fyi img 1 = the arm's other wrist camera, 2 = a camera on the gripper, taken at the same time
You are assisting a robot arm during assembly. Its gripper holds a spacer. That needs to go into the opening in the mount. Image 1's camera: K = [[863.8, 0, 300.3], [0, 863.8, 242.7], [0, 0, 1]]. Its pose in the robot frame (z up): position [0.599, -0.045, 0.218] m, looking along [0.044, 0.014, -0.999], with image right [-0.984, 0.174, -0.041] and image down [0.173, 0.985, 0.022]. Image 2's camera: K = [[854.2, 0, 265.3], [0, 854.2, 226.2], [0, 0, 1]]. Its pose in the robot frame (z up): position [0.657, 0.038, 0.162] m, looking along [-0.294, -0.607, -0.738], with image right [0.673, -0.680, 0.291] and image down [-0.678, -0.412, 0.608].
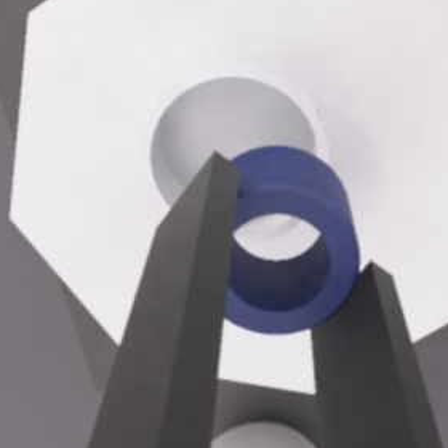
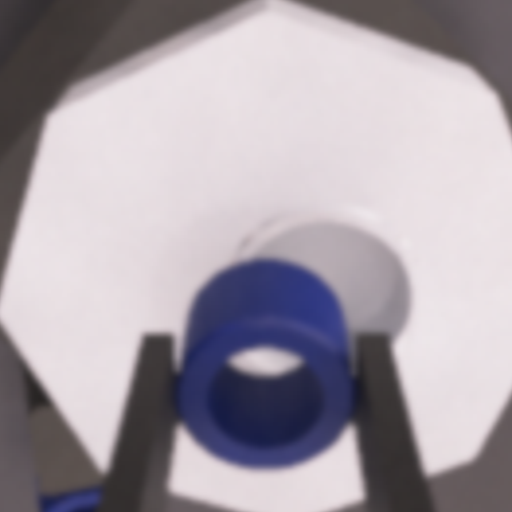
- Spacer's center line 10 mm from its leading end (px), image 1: (276, 241)
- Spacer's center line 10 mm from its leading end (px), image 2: (265, 366)
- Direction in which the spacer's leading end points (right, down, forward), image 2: [0.00, -0.40, 0.92]
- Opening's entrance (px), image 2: (323, 302)
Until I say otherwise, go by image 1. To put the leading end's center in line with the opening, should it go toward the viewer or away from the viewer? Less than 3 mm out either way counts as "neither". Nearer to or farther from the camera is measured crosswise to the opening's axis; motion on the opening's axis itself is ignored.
Toward
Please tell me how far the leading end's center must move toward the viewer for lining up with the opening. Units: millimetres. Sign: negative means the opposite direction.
5.9
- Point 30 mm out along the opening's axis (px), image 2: (338, 412)
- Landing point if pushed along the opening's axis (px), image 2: (265, 298)
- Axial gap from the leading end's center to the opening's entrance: 10.2 mm
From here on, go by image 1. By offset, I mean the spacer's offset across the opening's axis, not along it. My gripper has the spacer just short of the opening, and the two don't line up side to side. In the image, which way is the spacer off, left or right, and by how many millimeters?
Right, 7.5 mm
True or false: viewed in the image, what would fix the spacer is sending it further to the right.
False
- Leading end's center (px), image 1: (276, 216)
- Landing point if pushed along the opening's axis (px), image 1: (276, 194)
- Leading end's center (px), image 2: (265, 330)
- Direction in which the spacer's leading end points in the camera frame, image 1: [-0.03, -0.41, 0.91]
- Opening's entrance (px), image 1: (234, 160)
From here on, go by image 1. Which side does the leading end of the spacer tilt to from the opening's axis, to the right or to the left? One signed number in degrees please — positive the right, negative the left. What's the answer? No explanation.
0
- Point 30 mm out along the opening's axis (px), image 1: (226, 228)
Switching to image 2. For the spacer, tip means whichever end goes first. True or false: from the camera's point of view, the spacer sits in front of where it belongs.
True
